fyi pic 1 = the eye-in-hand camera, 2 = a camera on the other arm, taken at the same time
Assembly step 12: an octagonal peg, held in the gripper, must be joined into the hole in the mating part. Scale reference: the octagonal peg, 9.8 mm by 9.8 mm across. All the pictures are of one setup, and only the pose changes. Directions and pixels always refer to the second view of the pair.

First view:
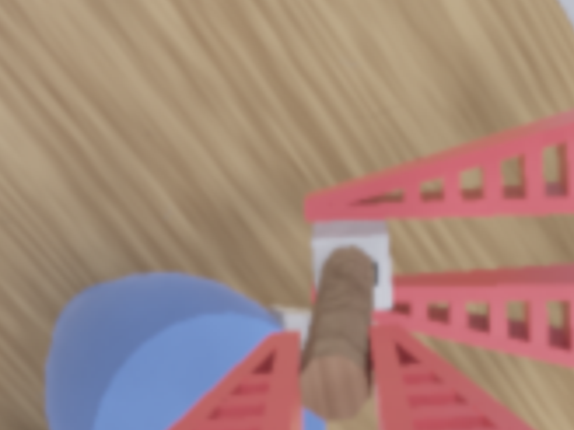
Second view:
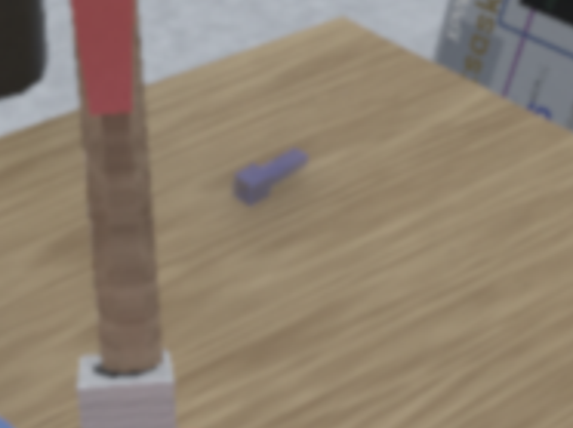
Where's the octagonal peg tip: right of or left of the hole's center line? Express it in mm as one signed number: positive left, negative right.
-1.2
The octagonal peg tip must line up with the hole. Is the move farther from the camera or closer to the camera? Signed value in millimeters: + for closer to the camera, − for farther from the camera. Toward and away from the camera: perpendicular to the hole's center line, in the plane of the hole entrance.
+0.6
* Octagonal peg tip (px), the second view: [131, 362]
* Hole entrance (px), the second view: [124, 366]
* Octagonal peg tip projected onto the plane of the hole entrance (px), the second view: [132, 364]

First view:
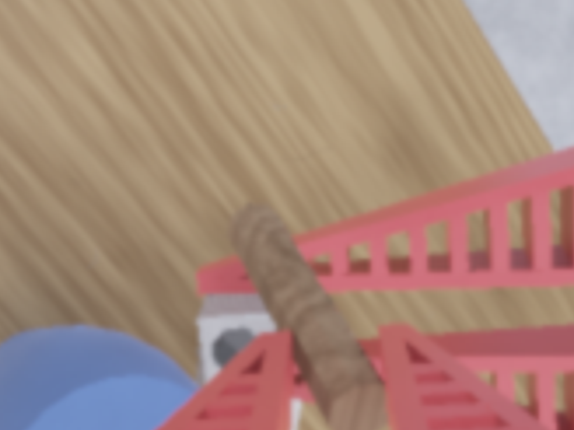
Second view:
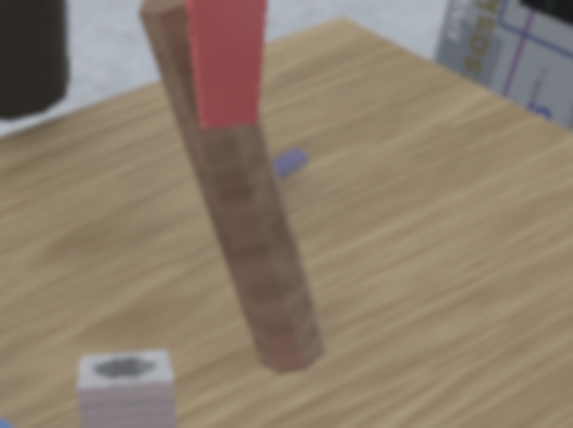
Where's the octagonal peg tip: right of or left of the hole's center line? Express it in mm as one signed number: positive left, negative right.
-26.4
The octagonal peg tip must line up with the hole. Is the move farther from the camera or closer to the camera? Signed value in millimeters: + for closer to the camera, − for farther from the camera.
-3.3
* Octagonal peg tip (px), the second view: [293, 351]
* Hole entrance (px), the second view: [124, 366]
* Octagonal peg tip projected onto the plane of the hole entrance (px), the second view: [293, 365]
